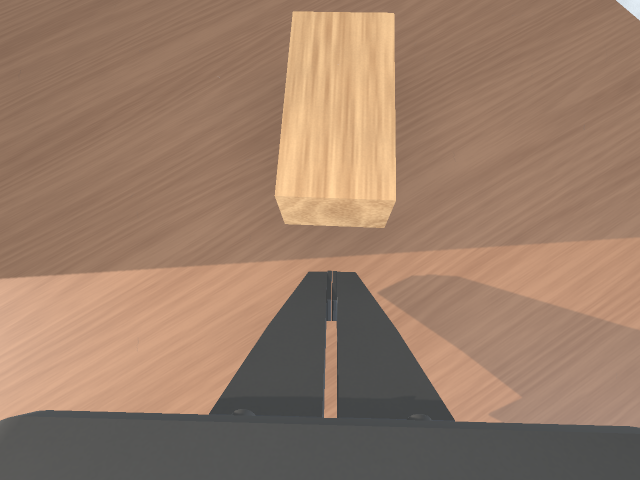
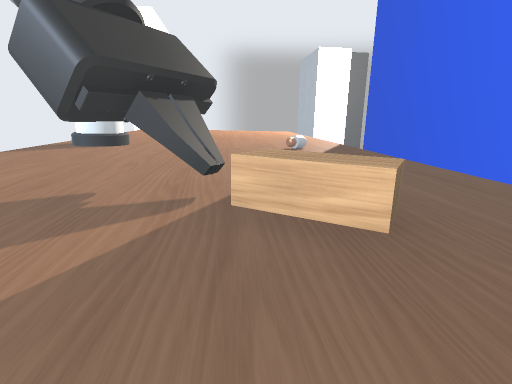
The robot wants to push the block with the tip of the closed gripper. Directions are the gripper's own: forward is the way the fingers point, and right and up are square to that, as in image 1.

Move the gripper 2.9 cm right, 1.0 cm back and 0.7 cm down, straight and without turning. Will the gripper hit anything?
No
